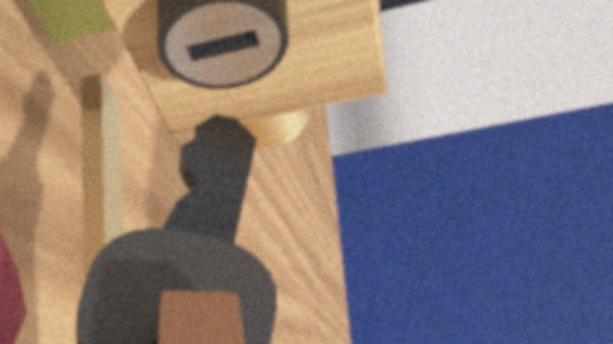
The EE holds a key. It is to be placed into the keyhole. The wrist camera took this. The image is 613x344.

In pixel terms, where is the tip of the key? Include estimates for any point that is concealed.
[224, 123]

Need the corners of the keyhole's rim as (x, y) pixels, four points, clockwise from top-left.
[184, 46], [255, 29], [260, 45], [191, 61]

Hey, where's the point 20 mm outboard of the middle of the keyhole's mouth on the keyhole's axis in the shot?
[226, 177]

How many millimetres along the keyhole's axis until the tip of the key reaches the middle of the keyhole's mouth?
12 mm

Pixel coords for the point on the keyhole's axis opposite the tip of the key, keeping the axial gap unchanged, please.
[224, 124]

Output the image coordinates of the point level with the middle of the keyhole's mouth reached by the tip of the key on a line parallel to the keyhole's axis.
[222, 44]

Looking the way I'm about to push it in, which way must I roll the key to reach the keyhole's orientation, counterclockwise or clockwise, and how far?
Counterclockwise, 22°.

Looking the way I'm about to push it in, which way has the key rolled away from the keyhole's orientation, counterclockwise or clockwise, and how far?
Clockwise, 22°.

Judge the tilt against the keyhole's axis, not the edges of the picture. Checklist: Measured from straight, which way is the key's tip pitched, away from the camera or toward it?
The tip is pitched 13° away from the camera.

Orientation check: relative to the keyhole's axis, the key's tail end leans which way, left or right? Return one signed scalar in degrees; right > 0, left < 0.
-11

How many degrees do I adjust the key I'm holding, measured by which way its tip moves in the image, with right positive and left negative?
-11°
